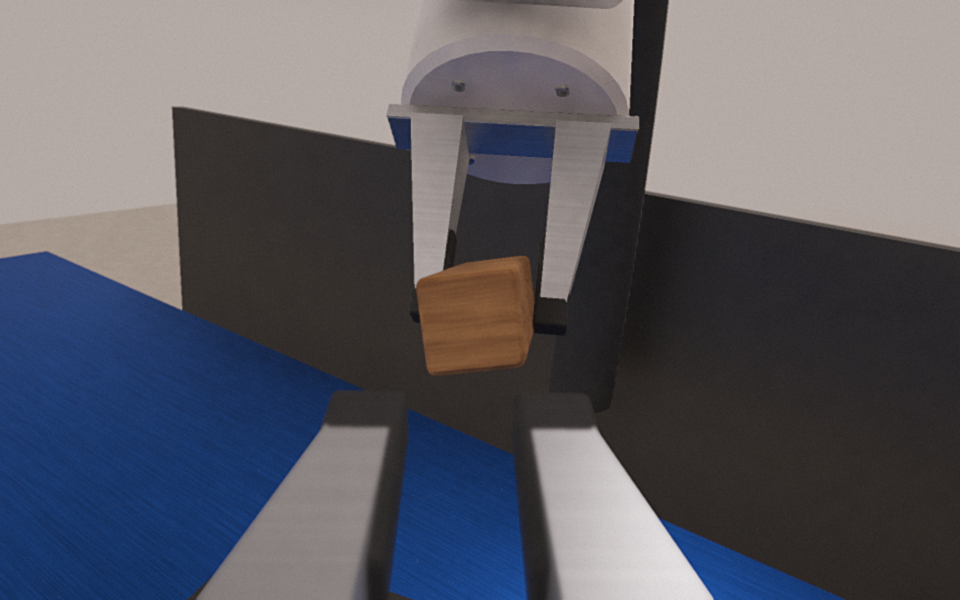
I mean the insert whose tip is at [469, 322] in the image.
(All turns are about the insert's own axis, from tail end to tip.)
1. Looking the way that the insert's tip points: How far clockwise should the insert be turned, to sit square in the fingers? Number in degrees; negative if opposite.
-12

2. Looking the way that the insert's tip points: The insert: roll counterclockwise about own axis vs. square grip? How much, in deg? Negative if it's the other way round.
-12
